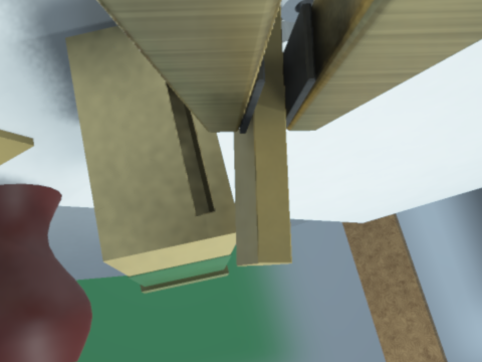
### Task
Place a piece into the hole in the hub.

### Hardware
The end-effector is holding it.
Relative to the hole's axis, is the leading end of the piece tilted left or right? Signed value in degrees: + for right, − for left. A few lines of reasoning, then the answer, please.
Leading end at (242, 163)
50 mm back along its center line: (260, 104)
If it were straight, that would be at (267, 79)
The difference has a component of 5.1 px left
At about 5.17 px/mm, that's 5.1 / 5.17 = 1.0 mm
Its back end leans asin(1.0 / 50) = 1° that way, so its leading end points right
Answer: 1
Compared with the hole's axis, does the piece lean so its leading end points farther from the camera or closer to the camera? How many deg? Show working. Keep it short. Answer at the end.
If it were straight, the piece would be seen about 20° from end-on
It's seen about 14° from end-on
Its back end leans 20 - 14 = 6° closer to the camera, so its leading end points farther from the camera
Answer: 6 deg farther
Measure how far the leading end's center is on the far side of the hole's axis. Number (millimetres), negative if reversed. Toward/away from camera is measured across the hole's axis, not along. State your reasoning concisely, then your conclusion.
Leading end at (242, 163), hole at (185, 126)
Gap along the axis ≈ 12.0 mm
Pushed straight in, it lands at (239, 175)
Its miss has a component of 45.3 px closer to the camera
Scale that way ≈ 2.8 px/mm
Offset = 45.3 / 2.8 = 16.2 mm
Answer: -16.2
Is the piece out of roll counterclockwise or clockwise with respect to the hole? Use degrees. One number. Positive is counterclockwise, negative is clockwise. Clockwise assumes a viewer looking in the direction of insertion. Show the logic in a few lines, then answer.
Across its leading end, its midline runs from (234, 163) to (251, 163)
Matched to the hole, that would run from (234, 165) to (251, 161)
So it's rolled about 12° clockwise
Answer: -12
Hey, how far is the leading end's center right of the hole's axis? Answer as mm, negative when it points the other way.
19.4
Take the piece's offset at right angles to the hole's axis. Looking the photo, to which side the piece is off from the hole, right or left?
Right
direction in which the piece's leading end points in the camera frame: [0.10, 0.14, 0.98]
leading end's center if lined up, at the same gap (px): (184, 110)
